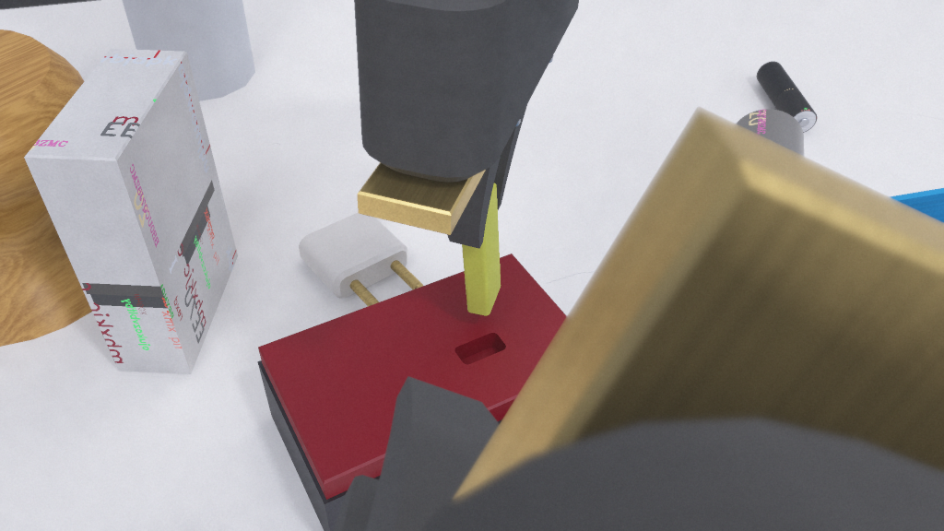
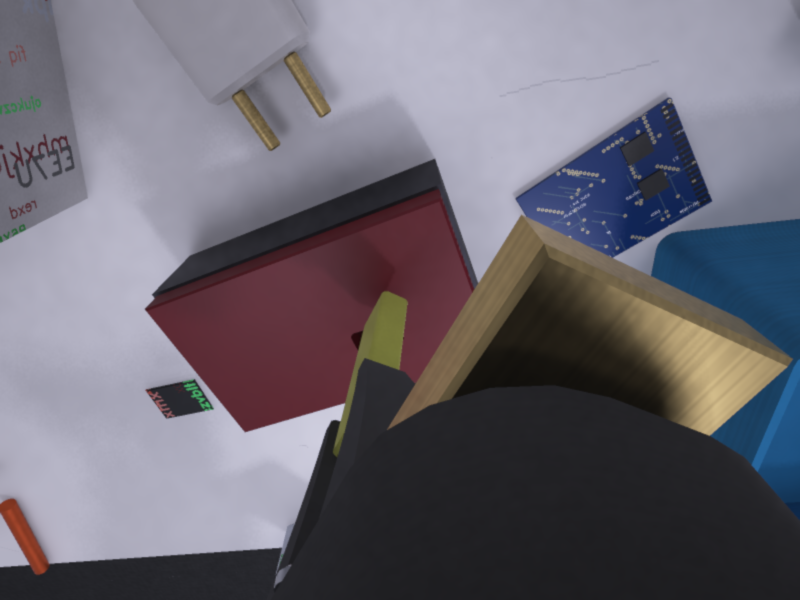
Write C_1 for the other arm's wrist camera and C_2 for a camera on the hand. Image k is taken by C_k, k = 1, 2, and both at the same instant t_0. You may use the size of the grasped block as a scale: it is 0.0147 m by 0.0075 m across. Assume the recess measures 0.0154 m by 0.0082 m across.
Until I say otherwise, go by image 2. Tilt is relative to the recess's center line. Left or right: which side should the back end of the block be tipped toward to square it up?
Right
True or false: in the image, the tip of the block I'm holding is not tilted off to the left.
True
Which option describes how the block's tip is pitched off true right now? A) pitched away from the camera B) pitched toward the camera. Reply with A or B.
B
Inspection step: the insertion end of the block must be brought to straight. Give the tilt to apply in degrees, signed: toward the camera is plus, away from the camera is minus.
-2.4°
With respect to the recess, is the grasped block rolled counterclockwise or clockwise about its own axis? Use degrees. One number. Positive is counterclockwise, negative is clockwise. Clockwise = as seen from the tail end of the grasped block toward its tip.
43.4
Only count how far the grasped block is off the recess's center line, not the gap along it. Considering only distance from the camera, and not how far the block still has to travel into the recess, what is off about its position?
It is too close to the camera
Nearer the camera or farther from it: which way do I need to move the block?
Farther from it.
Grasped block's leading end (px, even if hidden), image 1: (484, 299)
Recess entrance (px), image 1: (480, 348)
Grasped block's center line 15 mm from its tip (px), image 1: (482, 266)
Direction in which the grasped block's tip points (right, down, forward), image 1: [0.05, 0.70, 0.71]
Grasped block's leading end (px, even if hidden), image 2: (385, 313)
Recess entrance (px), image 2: (377, 337)
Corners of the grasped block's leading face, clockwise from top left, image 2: (385, 291), (404, 300), (385, 333), (367, 325)
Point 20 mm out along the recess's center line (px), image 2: (373, 381)
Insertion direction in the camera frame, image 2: [0.01, -0.51, 0.86]
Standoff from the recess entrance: 7.7 mm
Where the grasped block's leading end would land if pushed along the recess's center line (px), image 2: (386, 299)
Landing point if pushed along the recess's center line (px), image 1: (484, 315)
